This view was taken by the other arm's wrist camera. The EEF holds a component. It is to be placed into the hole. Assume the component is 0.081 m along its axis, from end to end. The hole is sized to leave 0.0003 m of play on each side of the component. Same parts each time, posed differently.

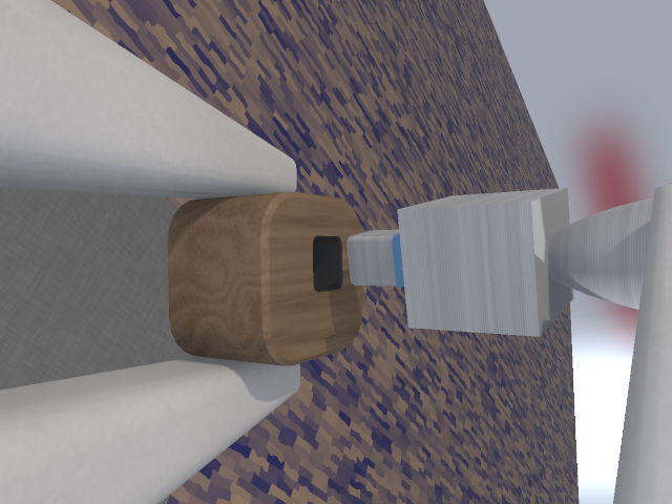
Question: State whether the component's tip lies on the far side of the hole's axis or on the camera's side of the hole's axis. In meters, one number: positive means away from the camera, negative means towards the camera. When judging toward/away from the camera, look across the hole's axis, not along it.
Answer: 0.0013
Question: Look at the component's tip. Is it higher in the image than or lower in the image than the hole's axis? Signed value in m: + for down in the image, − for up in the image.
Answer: -0.0010
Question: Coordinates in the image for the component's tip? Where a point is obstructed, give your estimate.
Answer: [360, 257]
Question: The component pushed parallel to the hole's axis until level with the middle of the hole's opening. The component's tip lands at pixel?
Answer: [332, 257]
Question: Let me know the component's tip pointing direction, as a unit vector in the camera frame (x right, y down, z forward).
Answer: [-0.83, 0.01, 0.56]

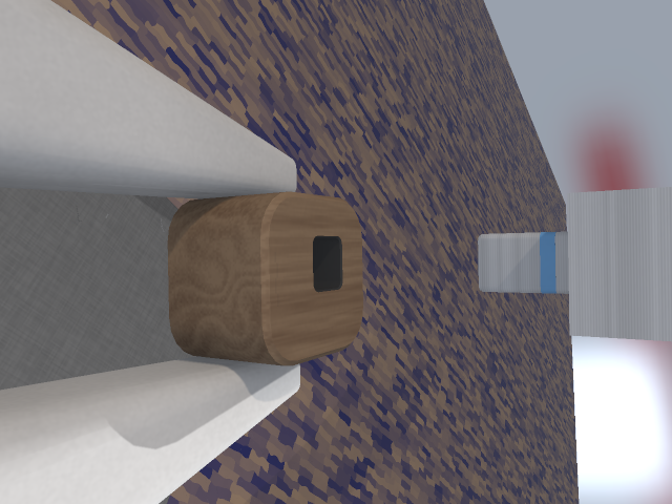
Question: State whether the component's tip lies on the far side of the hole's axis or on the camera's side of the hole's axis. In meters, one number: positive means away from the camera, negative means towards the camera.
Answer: -0.0001
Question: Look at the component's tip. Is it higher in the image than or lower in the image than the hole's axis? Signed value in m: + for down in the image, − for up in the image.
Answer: -0.0001
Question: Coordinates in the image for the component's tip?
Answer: [486, 262]
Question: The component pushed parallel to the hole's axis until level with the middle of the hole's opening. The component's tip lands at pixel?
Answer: [327, 262]
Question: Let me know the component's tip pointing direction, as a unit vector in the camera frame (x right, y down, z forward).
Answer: [-0.85, 0.01, 0.52]

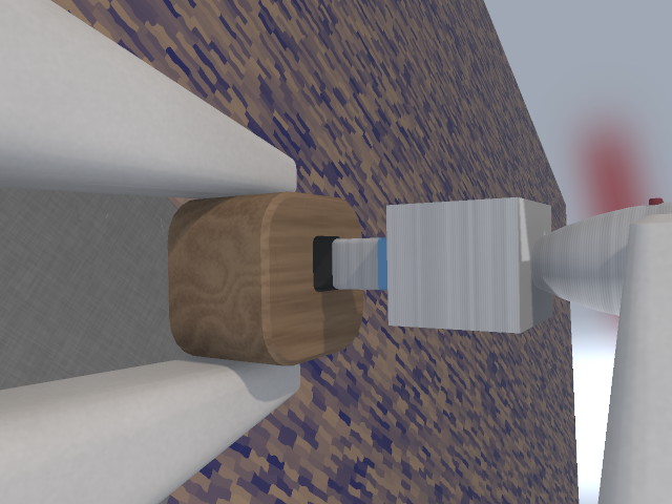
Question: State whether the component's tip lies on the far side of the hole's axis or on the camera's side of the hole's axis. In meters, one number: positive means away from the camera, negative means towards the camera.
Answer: 0.0000
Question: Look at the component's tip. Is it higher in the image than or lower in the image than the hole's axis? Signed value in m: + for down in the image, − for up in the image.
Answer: 0.0000
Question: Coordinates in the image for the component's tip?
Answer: [344, 263]
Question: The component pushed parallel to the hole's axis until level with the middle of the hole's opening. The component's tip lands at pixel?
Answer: [328, 263]
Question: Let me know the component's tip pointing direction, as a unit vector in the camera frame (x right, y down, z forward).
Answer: [-0.85, 0.01, 0.52]

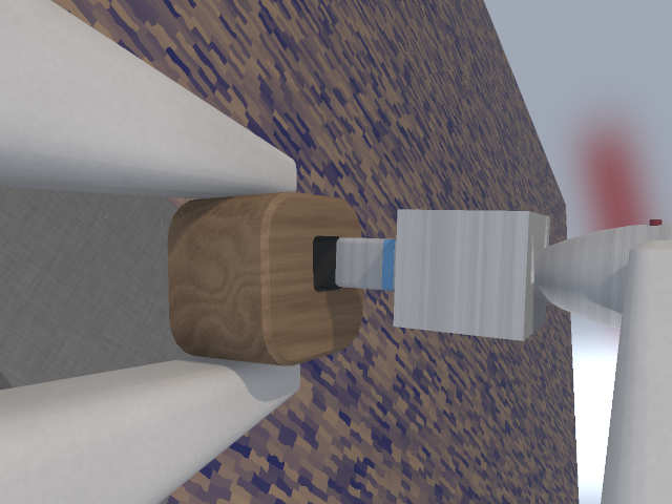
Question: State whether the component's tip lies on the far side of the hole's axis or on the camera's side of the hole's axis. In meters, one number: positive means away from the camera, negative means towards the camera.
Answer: 0.0016
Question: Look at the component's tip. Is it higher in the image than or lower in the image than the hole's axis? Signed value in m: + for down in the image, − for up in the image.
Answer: -0.0003
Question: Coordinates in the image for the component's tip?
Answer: [346, 261]
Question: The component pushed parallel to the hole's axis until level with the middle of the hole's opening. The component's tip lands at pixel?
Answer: [333, 261]
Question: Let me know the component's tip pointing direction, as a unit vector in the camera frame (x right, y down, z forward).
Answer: [-0.88, -0.05, 0.46]

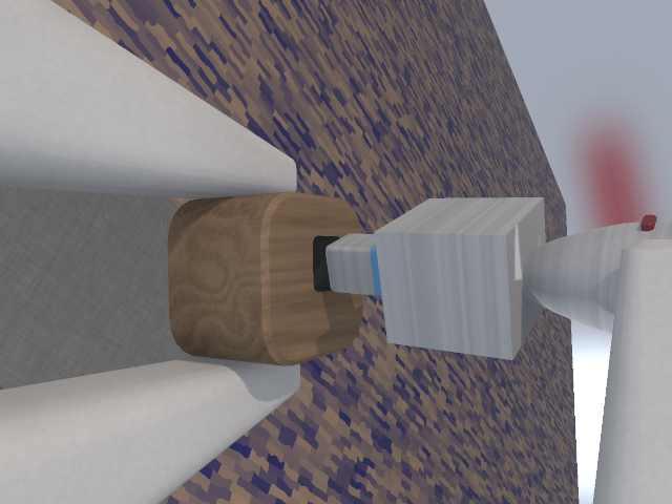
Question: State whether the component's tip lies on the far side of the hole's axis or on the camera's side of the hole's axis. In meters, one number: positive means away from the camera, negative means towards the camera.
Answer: 0.0002
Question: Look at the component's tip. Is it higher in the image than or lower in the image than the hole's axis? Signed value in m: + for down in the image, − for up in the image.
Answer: -0.0002
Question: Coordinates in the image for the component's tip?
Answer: [340, 262]
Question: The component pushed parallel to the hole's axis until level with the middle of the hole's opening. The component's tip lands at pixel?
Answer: [328, 262]
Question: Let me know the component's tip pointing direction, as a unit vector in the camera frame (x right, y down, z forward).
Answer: [-0.84, -0.04, 0.53]

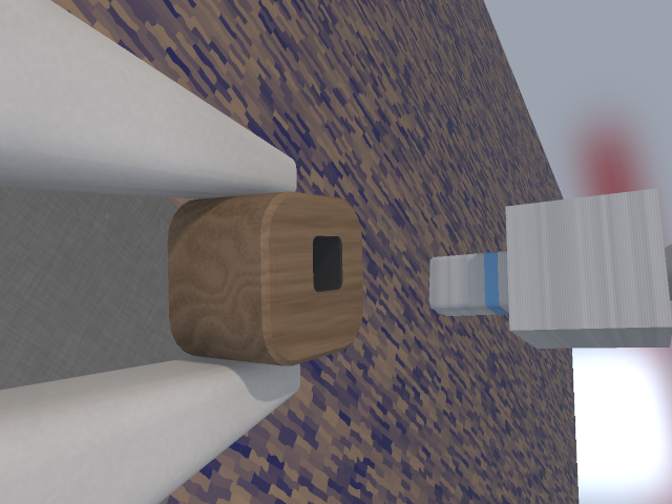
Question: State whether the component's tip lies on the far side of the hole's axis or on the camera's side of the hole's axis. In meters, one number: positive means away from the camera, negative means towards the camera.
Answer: 0.0028
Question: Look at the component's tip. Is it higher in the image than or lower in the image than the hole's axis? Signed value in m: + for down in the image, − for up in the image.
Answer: 0.0036
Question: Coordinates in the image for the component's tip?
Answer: [437, 287]
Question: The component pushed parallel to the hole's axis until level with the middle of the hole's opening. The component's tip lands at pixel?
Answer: [337, 285]
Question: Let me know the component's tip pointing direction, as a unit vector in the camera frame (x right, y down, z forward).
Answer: [-0.88, 0.09, 0.46]

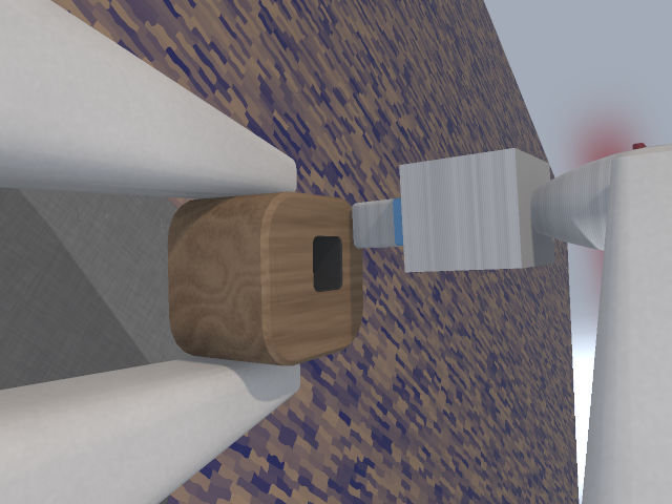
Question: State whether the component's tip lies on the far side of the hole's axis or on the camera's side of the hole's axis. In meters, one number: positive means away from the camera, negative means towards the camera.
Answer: 0.0102
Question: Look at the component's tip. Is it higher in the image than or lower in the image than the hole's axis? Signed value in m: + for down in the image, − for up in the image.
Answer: -0.0062
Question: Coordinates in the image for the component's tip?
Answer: [363, 226]
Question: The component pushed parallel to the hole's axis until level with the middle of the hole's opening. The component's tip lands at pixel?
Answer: [358, 226]
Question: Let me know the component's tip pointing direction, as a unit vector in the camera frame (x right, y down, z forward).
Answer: [-0.83, 0.05, 0.55]

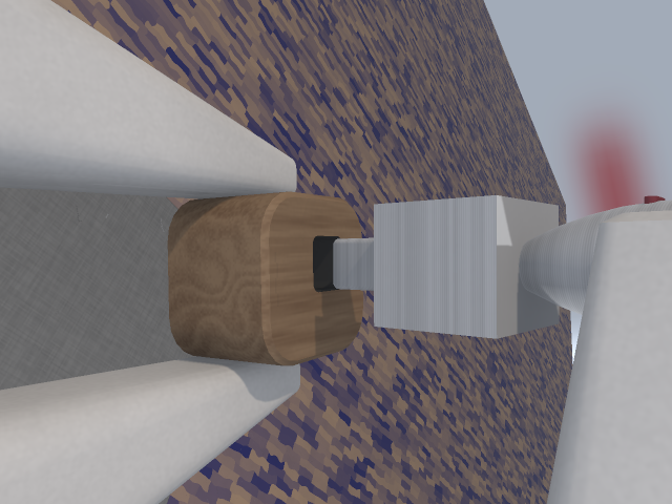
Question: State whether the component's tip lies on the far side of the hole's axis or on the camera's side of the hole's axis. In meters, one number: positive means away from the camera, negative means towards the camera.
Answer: 0.0000
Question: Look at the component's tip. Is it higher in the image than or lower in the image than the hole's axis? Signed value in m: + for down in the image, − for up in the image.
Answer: 0.0000
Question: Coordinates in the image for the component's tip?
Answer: [348, 263]
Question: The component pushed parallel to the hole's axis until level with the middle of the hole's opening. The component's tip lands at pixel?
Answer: [328, 263]
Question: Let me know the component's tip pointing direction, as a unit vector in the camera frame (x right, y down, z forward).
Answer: [-0.75, 0.00, 0.66]
